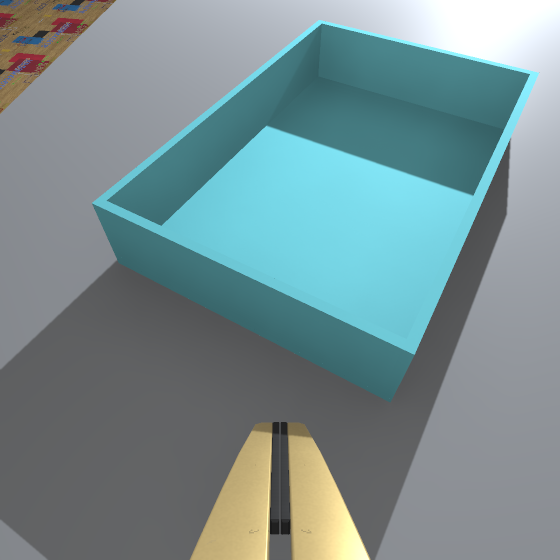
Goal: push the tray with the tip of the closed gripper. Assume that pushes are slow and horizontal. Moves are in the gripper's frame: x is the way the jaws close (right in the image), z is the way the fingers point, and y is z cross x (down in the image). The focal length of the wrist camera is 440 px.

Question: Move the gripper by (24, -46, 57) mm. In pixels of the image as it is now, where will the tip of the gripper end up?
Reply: (337, 252)

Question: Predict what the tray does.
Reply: It slides along with almost no turn.

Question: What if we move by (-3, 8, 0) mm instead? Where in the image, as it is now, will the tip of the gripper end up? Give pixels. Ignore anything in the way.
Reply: (269, 449)
